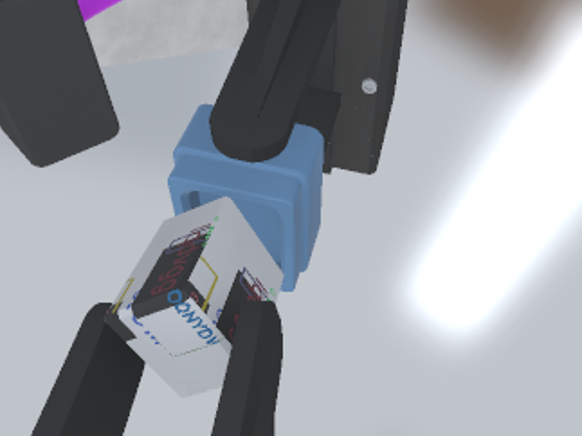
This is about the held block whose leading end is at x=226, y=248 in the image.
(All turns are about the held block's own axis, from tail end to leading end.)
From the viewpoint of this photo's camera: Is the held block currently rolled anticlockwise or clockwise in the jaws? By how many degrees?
21° anticlockwise
